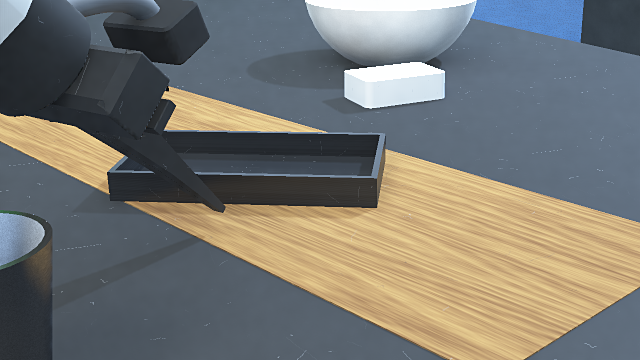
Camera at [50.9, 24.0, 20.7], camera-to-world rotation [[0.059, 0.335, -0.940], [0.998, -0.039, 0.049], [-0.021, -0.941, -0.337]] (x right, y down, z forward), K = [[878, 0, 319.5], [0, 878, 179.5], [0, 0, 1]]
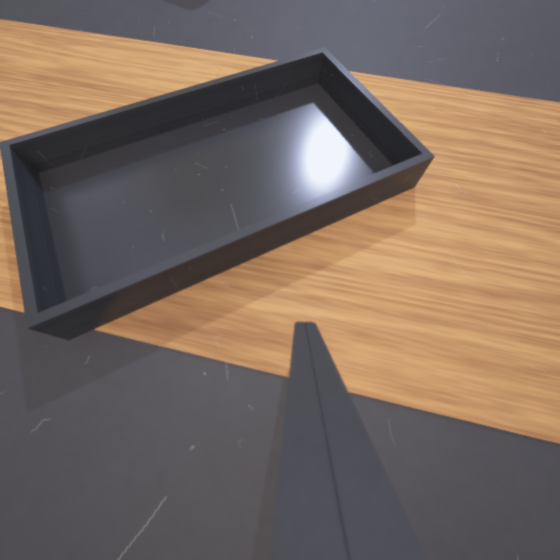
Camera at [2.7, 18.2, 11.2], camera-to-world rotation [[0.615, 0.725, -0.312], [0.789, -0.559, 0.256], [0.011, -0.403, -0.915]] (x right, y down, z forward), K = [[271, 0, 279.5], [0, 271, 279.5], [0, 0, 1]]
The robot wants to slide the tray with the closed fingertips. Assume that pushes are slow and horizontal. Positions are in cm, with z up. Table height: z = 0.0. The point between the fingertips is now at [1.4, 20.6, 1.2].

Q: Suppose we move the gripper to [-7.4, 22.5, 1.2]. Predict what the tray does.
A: It slides along with almost no turn.
